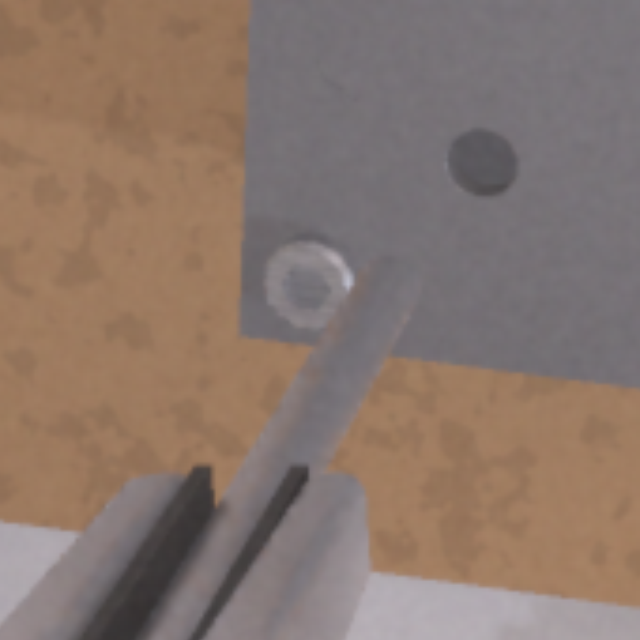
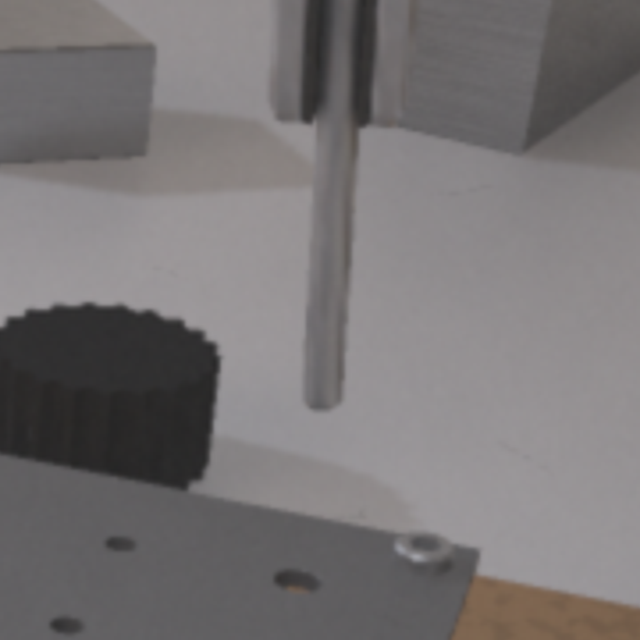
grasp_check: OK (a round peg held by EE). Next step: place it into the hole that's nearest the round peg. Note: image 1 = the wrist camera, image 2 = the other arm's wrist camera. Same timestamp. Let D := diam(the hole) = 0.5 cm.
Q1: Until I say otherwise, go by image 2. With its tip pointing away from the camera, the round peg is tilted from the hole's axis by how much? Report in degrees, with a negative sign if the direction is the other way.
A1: 0

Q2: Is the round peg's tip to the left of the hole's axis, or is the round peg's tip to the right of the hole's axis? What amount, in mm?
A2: 0 mm

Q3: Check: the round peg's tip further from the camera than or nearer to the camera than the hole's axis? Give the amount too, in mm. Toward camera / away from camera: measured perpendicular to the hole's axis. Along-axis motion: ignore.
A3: 0 mm
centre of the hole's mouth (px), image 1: (480, 164)
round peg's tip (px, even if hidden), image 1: (391, 281)
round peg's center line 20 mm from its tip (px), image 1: (300, 439)
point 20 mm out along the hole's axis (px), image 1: (386, 288)
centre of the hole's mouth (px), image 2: (298, 580)
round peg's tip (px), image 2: (321, 405)
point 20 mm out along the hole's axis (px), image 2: (324, 401)
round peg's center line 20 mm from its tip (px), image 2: (333, 205)
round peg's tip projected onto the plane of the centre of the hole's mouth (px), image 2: (295, 581)
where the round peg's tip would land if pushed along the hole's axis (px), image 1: (483, 160)
